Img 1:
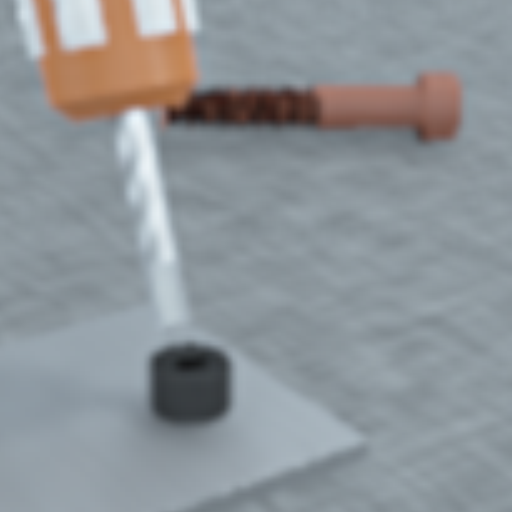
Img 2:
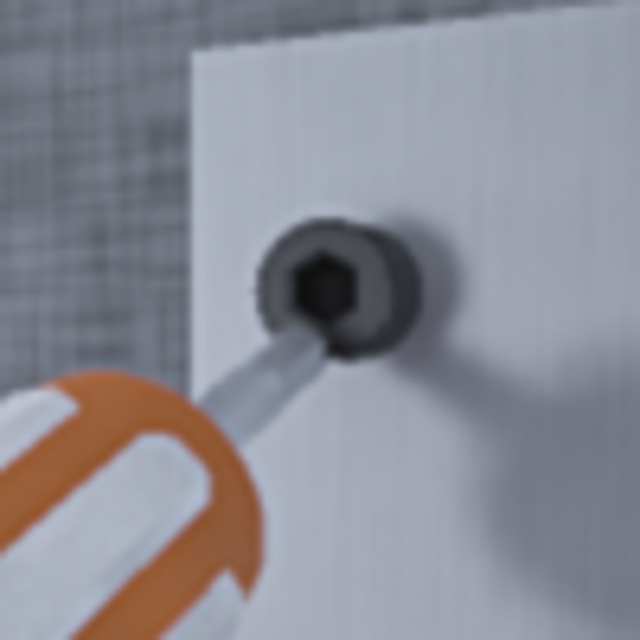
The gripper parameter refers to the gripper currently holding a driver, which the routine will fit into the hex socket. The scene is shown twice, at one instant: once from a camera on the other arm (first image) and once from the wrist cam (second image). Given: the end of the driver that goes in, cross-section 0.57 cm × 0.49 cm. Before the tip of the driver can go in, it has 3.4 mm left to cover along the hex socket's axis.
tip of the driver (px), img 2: (298, 353)
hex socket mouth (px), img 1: (190, 360)
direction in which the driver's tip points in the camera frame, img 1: [0.17, 0.93, 0.31]
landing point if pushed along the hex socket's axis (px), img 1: (173, 345)
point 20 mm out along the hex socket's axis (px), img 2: (230, 278)
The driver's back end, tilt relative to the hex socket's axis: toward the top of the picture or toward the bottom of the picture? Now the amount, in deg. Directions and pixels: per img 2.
down, 21.0°
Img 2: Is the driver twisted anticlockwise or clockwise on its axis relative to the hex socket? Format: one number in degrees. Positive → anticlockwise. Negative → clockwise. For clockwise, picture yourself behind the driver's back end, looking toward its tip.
0.0
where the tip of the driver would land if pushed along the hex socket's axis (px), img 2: (313, 354)
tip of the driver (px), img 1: (172, 325)
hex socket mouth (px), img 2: (321, 289)
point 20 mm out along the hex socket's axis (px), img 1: (188, 238)
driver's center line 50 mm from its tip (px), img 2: (33, 592)
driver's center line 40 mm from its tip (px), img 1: (117, 59)
